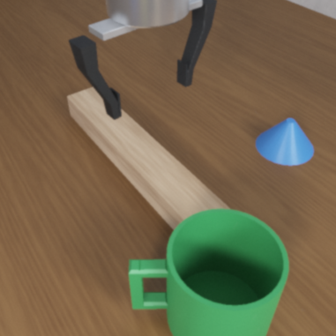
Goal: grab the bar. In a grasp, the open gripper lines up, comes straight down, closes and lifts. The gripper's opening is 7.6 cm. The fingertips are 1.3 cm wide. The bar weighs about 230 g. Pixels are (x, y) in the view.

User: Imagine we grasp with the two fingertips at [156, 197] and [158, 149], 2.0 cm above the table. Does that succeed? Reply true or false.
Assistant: false
